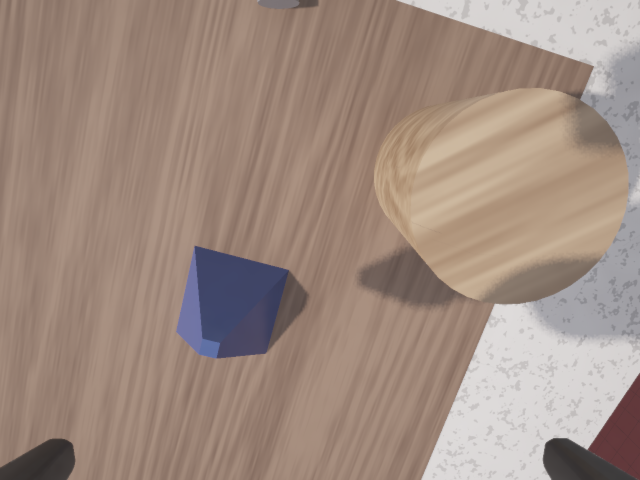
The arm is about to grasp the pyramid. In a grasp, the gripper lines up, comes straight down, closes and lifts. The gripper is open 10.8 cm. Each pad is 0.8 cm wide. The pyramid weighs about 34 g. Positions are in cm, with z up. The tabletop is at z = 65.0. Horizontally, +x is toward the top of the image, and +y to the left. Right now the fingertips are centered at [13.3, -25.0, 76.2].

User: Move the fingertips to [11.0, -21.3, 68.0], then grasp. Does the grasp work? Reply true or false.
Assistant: false

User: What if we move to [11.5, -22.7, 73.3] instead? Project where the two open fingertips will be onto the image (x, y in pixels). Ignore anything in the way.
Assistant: [57, 434] and [413, 434]

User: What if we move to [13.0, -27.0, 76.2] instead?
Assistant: [163, 461] and [626, 460]

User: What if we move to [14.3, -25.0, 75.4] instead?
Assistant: [86, 394] and [531, 394]

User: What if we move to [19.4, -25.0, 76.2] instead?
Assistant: [30, 185] and [582, 190]

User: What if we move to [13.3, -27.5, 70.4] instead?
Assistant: [231, 335] and [530, 335]

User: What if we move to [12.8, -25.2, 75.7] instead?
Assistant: [96, 454] and [537, 453]
